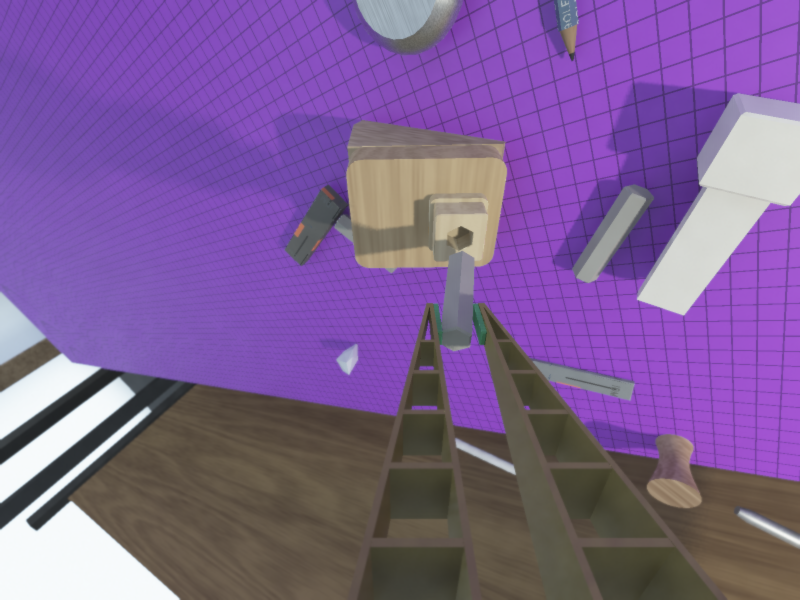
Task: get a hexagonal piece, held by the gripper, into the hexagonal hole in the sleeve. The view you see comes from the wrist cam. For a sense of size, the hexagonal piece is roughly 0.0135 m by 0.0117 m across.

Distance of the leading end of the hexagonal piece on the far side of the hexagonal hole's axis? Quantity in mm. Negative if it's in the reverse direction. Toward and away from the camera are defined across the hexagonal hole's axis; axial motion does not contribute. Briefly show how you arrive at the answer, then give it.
Tip at [461, 261], hexagonal hole at [459, 239]
Gap along the axis ≈ 11.0 mm
Pushed straight in, it lands at [458, 248]
Its miss has a component of 9.4 px away from the camera
Scale that way ≈ 1.72 px/mm
Offset = 9.4 / 1.72 = 5.5 mm
Answer: 5.5
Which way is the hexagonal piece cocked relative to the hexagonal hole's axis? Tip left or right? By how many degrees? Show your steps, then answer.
Tip at [461, 261]
50 mm back along its center line: [455, 336]
If it were straight, that would be at [476, 338]
The difference has a component of 20.6 px left
At about 2.68 px/mm, that's 20.6 / 2.68 = 7.7 mm
Its tail end leans asin(7.7 / 50) = 9° that way, so its tip points right
Answer: right, 9°
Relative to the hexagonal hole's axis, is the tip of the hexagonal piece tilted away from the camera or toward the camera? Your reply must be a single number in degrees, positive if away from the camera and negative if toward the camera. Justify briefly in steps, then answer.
Tip at [461, 261]
50 mm back along its center line: [455, 336]
If it were straight, that would be at [476, 338]
The difference has a component of 4.1 px toward the camera
At about 1.84 px/mm, that's 4.1 / 1.84 = 2.2 mm
Its tail end leans asin(2.2 / 50) = 3° that way, so its tip points away from the camera
Answer: 3
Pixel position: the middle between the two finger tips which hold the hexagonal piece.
[454, 309]
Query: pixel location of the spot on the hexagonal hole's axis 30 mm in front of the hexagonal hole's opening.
[468, 276]
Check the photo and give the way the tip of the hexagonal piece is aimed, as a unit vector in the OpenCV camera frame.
[0.16, -0.64, 0.75]
